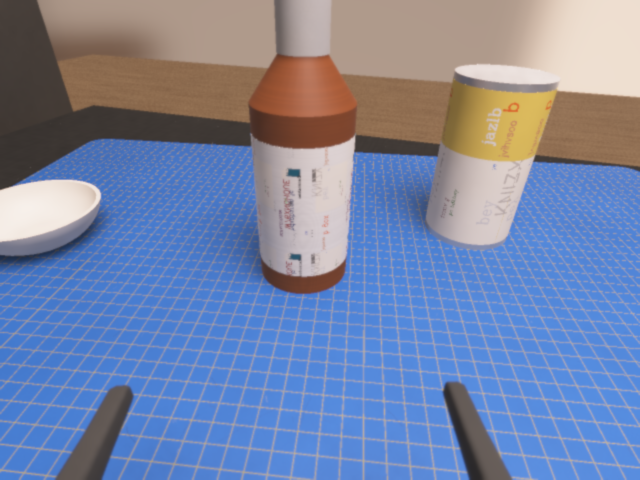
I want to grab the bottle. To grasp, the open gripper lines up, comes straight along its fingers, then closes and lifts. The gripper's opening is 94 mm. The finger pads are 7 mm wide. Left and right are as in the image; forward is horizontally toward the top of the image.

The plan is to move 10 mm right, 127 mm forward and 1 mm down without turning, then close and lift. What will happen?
A finger catches its edge, and pushes it aside.

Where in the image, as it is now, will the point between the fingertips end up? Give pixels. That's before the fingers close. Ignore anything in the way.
(320, 198)

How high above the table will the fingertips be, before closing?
67 mm

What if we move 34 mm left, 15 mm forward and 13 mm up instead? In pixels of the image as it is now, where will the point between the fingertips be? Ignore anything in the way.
(183, 320)

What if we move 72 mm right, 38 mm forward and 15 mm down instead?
(473, 333)

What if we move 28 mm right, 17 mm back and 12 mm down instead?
(386, 470)

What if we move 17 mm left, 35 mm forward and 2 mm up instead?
(251, 302)

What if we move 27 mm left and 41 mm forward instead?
(226, 296)

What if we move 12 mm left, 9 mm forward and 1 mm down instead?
(254, 364)

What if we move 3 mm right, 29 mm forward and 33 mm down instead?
(304, 377)

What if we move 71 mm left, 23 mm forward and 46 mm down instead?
(124, 407)
